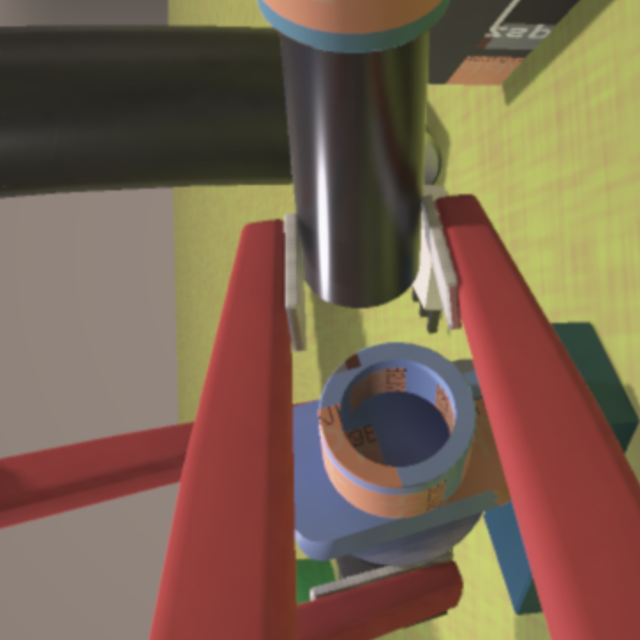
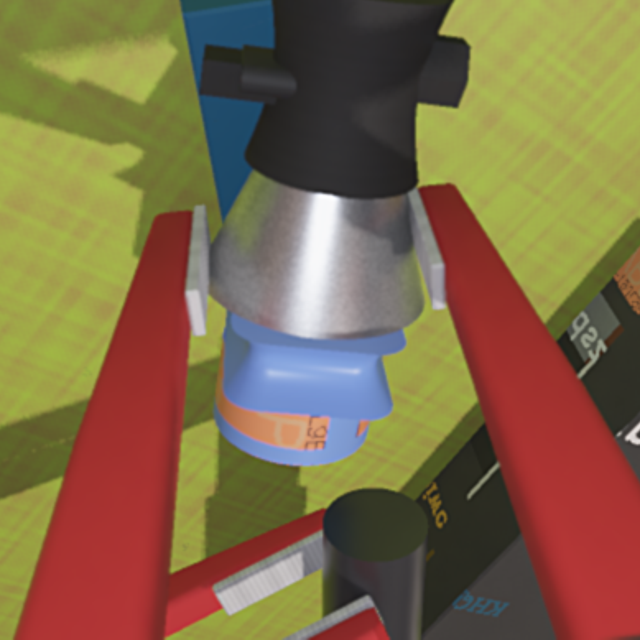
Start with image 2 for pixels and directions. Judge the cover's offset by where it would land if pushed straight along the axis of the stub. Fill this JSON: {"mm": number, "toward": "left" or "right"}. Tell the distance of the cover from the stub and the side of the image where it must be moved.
{"mm": 14.7, "toward": "right"}

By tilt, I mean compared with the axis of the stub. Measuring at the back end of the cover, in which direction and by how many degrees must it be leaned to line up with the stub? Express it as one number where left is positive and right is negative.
+8°

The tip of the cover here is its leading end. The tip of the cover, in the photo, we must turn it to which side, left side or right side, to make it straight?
right

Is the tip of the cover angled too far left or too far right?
Too far left

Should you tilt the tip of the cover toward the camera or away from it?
away

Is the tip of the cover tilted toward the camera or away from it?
toward
